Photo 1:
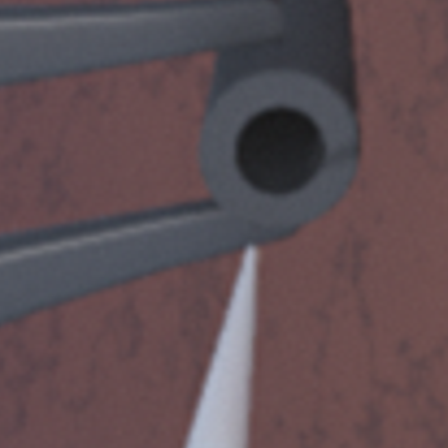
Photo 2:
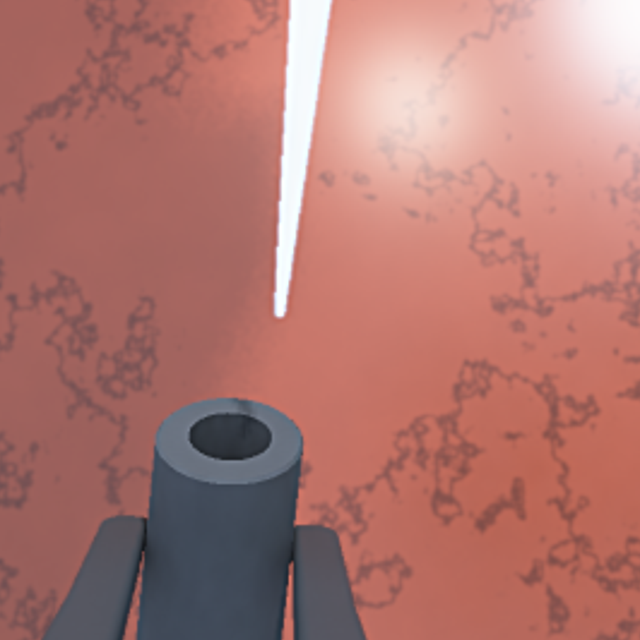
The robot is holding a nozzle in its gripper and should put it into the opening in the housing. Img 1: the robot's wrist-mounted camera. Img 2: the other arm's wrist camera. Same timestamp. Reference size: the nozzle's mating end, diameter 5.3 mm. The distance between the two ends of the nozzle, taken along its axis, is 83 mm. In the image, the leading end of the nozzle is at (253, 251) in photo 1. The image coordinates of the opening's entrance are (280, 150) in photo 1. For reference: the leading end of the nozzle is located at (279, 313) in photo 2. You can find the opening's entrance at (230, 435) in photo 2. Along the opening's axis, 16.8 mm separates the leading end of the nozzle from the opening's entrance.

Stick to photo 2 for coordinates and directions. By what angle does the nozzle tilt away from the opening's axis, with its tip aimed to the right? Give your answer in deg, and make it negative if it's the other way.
0
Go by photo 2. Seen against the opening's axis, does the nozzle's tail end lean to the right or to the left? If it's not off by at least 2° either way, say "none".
none
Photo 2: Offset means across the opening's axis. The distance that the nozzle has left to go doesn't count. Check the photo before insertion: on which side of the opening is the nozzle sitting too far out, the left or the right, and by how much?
The right, 4.2 mm
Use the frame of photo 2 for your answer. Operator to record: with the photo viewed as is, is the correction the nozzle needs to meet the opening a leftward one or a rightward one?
Leftward
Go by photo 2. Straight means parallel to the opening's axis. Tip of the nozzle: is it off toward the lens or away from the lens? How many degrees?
Away from the lens, 2°
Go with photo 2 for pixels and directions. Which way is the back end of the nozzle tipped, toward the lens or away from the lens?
Toward the lens
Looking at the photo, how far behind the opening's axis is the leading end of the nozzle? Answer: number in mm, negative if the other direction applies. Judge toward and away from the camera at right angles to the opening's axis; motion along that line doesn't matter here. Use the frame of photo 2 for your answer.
-2.7
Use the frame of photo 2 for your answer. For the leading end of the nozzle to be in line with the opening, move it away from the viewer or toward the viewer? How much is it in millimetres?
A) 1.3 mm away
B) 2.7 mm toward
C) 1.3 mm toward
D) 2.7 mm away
D
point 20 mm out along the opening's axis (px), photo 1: (276, 219)
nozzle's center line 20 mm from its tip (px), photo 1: (237, 338)
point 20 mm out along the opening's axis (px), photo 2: (247, 274)
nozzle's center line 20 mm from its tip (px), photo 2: (296, 147)
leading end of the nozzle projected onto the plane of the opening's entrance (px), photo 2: (264, 451)
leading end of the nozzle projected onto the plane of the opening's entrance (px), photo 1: (258, 191)
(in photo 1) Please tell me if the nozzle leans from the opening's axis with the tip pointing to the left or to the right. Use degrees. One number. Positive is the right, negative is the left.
+2
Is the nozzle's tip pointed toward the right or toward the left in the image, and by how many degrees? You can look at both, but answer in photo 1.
Toward the right, 2°
